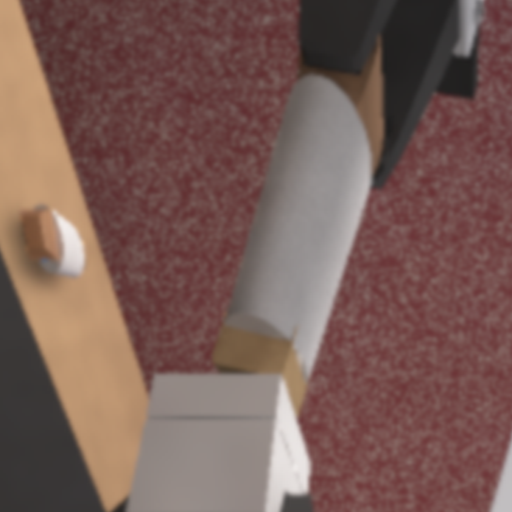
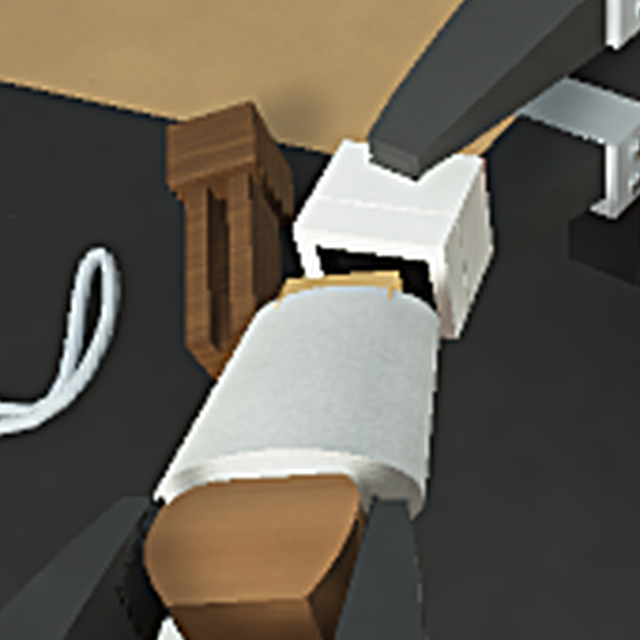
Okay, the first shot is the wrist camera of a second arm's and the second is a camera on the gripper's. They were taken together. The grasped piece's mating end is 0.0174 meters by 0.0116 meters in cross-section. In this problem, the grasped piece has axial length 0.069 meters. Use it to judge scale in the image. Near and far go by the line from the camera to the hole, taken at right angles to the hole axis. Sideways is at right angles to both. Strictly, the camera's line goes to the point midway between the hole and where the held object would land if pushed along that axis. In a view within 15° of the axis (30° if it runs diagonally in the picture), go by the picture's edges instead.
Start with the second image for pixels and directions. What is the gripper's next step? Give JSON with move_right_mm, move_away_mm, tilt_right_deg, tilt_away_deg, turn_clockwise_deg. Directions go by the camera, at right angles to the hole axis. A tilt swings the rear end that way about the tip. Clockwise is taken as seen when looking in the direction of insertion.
{"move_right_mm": 2.1, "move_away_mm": 0.8, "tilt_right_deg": -4, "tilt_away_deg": 18, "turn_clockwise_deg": 5}
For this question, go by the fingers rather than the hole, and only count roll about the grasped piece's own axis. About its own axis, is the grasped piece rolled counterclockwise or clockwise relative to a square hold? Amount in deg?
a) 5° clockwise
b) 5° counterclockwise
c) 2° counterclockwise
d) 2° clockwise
b
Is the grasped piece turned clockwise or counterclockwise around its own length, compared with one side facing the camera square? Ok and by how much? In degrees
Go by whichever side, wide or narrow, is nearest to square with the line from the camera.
Counterclockwise, 29°
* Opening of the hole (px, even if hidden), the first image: (239,423)
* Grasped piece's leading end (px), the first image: (256,392)
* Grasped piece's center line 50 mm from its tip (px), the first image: (332,144)
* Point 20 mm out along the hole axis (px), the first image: (252,328)
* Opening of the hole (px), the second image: (378,285)
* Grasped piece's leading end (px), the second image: (352,306)
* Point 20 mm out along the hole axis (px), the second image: (335,372)
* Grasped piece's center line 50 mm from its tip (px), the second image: (285,512)
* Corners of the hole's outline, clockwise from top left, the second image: (313,244), (428,260), (439,324), (332,309)
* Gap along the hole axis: 7.3 mm
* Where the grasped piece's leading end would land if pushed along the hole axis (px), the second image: (367,276)
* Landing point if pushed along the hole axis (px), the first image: (252,428)
